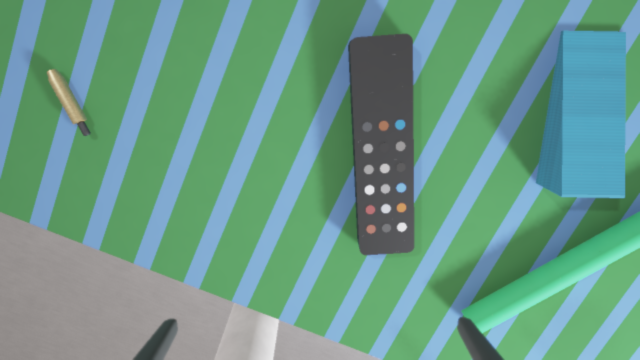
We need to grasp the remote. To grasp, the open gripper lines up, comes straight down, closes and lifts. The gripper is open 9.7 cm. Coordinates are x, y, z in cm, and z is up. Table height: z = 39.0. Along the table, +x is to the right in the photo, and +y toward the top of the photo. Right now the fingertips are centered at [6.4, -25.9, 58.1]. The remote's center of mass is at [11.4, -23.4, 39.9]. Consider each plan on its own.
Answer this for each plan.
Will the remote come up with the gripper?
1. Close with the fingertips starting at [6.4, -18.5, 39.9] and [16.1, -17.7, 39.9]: Yes.
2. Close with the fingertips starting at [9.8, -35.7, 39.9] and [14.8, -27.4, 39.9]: No.
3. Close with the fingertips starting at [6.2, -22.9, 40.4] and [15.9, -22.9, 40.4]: Yes.
